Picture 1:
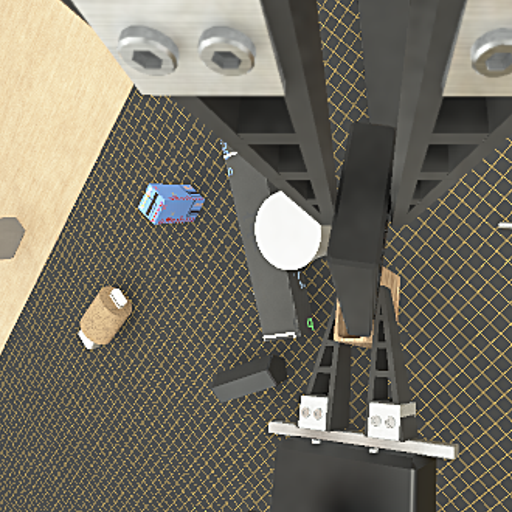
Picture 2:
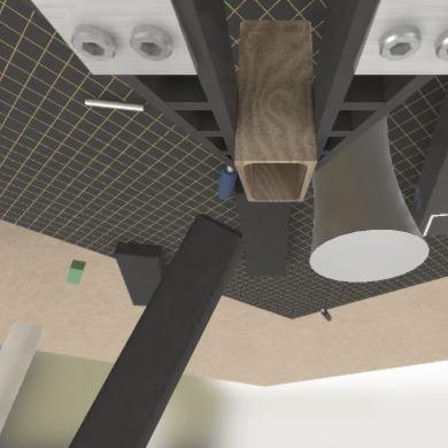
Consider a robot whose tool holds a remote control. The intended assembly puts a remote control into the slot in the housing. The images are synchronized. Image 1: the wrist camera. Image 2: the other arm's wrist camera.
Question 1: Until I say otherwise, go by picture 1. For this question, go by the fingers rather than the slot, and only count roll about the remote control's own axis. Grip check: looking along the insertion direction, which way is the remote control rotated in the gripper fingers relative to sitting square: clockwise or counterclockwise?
Clockwise
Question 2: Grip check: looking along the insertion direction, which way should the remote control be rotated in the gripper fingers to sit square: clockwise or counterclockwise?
Counterclockwise
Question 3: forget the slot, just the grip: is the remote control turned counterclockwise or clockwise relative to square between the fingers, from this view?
clockwise
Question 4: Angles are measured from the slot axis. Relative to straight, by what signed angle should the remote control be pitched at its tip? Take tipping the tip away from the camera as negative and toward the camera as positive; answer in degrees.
+24°
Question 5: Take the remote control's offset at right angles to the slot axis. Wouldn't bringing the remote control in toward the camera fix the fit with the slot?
No
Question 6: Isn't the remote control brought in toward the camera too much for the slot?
Yes
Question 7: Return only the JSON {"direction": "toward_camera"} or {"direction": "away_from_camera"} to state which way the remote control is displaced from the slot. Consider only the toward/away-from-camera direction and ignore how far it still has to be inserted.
{"direction": "toward_camera"}
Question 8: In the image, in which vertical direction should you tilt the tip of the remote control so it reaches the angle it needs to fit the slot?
Up
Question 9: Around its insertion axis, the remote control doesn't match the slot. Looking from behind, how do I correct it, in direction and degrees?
Counter-clockwise by 3°
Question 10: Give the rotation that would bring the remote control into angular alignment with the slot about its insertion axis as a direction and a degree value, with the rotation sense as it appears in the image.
anticlockwise 3 deg
